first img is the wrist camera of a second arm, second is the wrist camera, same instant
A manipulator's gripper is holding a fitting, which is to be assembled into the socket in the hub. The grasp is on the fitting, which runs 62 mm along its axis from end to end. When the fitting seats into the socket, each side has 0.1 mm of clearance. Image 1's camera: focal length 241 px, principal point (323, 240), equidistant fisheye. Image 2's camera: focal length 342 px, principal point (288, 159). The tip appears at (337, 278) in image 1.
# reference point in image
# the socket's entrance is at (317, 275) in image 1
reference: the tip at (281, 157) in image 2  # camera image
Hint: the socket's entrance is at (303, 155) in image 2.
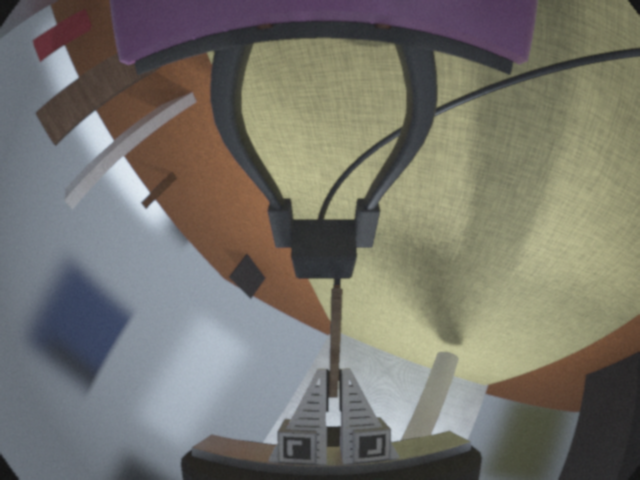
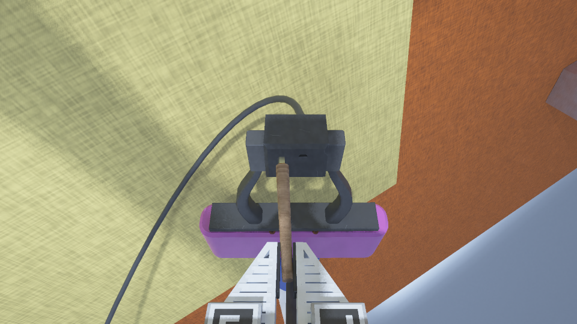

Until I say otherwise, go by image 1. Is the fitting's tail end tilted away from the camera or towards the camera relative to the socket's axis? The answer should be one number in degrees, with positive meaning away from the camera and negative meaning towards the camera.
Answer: -2

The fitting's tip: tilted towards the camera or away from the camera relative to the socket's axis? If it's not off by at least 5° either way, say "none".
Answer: none

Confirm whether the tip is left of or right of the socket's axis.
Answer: right

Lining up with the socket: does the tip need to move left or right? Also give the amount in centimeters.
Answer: 1.1 cm left

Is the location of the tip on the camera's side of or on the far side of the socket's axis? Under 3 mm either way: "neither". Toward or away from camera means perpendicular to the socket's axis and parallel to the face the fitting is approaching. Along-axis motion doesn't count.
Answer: neither

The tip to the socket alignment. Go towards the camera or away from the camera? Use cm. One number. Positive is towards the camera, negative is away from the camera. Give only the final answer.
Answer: 0.1

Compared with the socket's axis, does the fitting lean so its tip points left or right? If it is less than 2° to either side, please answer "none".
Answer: right

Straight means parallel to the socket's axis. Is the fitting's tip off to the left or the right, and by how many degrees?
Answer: The right, 3°

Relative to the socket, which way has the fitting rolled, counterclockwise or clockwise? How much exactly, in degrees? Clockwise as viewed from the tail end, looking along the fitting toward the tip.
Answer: Unclear from this view: probably between 36° clockwise and 6° counterclockwise. A closer look or another angle would help.

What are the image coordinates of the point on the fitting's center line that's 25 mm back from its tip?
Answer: (335, 323)

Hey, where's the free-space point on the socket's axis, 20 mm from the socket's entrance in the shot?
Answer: (317, 311)

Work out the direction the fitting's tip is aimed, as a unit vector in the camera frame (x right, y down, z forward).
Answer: [0.05, -0.82, 0.57]

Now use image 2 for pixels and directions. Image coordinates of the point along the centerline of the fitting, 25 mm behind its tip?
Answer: (283, 199)

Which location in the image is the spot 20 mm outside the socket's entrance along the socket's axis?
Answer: (304, 187)

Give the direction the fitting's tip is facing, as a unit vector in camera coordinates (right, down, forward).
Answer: [-0.05, -0.75, 0.66]

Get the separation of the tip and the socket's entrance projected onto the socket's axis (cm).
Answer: 0.2

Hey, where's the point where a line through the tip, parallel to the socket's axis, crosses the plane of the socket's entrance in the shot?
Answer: (281, 155)

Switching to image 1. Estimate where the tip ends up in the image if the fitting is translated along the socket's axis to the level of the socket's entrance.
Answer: (337, 276)
